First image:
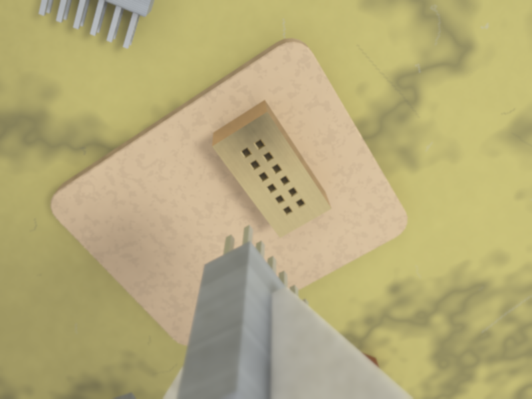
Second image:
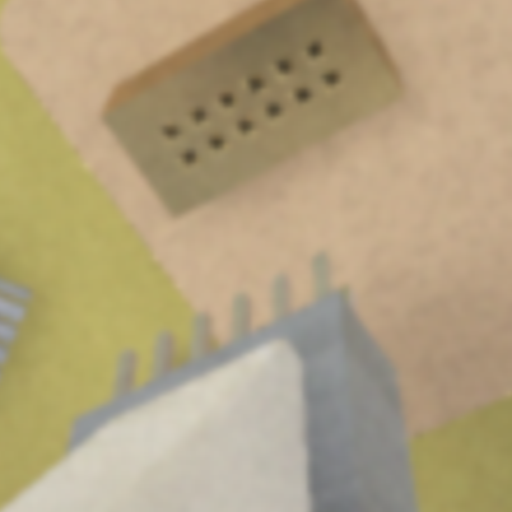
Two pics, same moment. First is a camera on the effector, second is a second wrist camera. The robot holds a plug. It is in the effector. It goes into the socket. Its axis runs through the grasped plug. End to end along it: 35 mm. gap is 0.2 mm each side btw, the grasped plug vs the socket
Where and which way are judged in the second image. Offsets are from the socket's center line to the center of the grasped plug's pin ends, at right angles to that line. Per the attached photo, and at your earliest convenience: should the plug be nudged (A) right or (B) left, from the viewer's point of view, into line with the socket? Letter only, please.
B
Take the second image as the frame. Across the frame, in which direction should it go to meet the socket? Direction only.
left
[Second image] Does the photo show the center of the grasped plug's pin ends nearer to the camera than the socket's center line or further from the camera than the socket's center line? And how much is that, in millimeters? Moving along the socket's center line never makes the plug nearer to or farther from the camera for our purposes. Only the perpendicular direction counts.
Further, 3 mm
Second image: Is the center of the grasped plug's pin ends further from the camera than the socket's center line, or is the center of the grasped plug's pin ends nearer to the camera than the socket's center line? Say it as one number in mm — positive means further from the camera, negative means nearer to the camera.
+3
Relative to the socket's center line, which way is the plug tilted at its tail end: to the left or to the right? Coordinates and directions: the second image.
Right
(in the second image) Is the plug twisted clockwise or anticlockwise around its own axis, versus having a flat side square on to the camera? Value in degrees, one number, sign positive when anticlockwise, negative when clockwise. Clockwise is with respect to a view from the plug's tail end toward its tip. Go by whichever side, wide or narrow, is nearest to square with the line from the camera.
+34.2
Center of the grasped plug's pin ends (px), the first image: (268, 271)
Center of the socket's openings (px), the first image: (274, 178)
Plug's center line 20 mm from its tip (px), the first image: (265, 362)
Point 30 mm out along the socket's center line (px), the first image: (286, 251)
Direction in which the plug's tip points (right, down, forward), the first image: [0.02, -0.49, 0.87]
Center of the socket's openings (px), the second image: (250, 107)
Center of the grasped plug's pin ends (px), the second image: (235, 323)
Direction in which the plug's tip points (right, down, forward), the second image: [0.02, -0.49, 0.87]
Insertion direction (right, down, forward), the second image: [0.06, -0.41, 0.91]
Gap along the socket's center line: 35 mm
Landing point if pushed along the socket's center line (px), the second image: (254, 138)
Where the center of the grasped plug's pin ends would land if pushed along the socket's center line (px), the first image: (258, 181)
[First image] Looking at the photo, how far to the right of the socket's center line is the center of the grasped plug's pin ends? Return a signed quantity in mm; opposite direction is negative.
-4
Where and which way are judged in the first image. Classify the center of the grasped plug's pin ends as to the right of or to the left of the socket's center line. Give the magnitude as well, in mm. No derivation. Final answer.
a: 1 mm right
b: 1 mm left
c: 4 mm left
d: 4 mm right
c
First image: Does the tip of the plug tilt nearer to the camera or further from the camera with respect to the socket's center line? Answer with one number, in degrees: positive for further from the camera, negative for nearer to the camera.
-1.5
